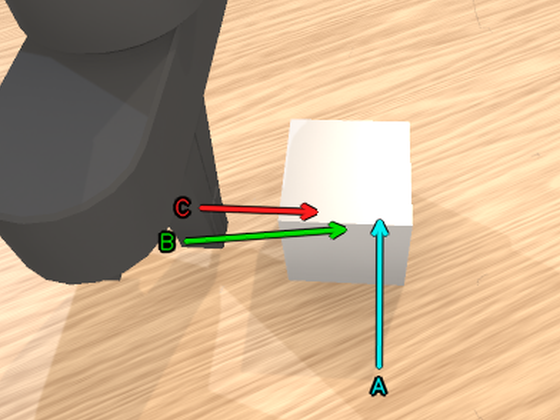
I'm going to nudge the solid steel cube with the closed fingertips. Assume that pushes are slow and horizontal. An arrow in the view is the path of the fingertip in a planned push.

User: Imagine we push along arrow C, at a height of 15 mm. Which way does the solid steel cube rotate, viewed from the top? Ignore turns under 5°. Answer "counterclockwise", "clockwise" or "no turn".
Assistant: no turn
